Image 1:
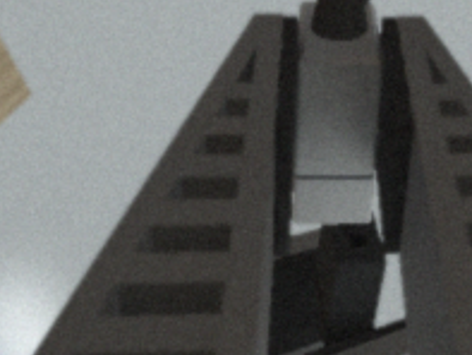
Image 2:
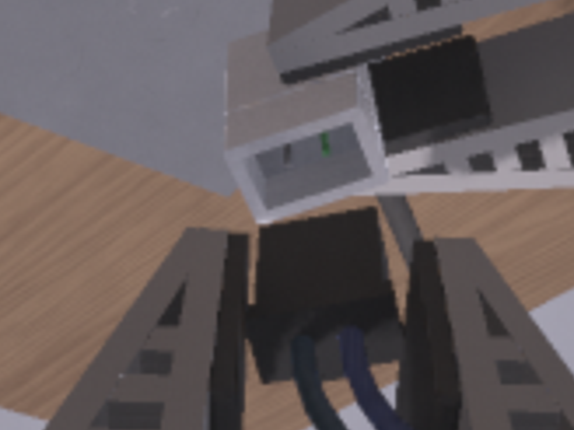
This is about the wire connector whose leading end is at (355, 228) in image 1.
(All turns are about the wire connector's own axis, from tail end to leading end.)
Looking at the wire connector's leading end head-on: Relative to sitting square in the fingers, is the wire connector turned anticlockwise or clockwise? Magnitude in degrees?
15 degrees clockwise
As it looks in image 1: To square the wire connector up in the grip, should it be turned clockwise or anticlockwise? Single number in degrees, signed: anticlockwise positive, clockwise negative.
15
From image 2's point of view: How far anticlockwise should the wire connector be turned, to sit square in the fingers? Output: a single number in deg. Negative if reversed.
-15
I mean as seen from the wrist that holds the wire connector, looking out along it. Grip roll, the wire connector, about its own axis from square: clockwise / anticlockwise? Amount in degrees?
15 degrees anticlockwise
